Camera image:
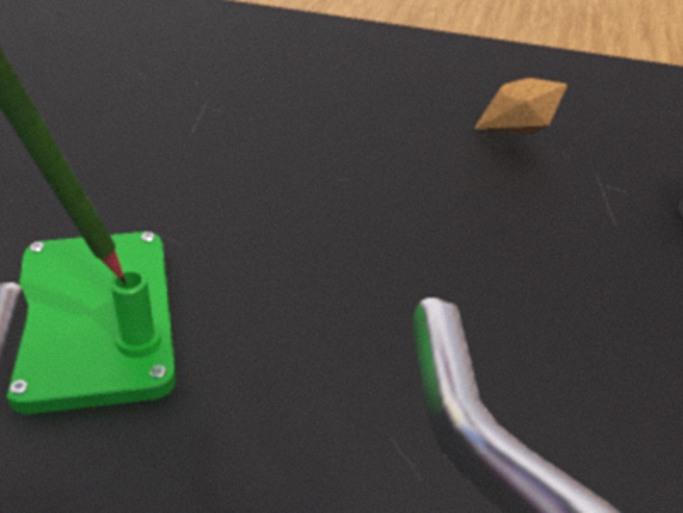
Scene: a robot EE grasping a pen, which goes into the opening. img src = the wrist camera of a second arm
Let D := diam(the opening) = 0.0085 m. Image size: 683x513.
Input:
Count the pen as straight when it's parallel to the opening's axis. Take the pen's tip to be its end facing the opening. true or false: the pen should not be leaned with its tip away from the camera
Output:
true

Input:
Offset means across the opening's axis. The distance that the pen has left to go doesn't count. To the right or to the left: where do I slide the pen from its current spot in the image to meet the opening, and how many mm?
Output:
To the right, 1 mm

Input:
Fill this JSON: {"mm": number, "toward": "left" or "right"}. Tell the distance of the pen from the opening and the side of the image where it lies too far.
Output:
{"mm": 1, "toward": "left"}

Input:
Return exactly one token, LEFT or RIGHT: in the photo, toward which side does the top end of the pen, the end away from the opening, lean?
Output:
LEFT

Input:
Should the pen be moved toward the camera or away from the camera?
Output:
away from the camera

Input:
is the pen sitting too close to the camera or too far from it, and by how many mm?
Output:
too close to the camera, 3 mm

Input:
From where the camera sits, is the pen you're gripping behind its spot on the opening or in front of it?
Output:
In front
